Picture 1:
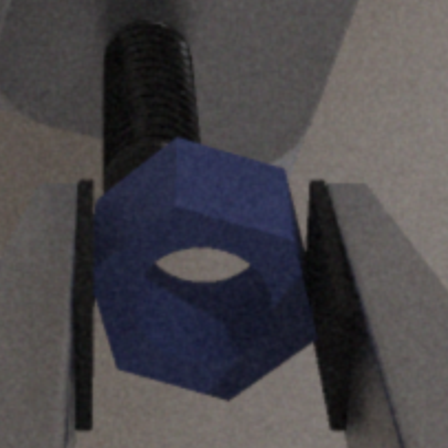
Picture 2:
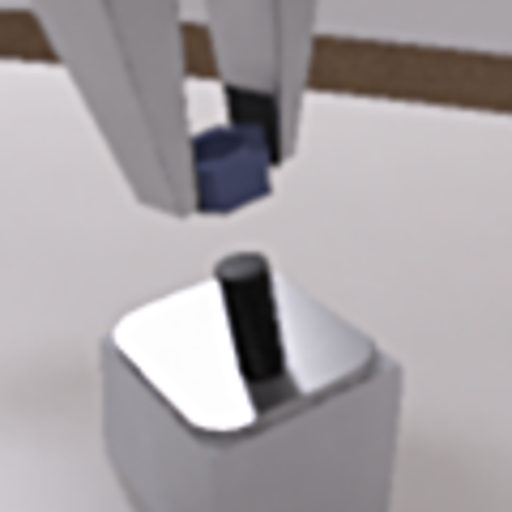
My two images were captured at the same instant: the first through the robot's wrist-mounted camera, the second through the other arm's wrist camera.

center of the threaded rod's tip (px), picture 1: (154, 187)
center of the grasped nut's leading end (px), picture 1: (201, 228)
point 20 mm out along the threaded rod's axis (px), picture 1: (161, 326)
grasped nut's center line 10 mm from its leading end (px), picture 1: (202, 304)
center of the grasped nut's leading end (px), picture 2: (225, 191)
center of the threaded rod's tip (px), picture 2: (241, 264)
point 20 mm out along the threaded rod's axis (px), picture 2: (223, 174)
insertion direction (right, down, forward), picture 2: [0.15, 0.89, 0.42]
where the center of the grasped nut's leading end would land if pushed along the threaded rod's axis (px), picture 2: (236, 248)
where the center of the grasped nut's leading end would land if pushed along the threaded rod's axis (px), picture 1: (193, 145)
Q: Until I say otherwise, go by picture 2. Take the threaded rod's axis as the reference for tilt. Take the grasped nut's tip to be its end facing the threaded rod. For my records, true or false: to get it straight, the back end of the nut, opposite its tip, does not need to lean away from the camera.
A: False
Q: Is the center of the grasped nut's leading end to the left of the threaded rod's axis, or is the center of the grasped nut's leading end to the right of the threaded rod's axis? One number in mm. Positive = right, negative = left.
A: -0.2
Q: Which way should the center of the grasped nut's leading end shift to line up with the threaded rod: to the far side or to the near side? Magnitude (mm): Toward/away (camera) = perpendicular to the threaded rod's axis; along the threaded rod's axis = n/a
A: near side, 7.0 mm
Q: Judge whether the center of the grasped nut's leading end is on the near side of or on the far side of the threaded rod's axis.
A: far side
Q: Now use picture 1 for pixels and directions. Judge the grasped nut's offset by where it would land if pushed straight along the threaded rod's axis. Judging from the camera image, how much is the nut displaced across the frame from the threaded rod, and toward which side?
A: 4.7 mm toward the right
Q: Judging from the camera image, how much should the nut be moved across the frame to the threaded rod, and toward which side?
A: 4.7 mm toward the left
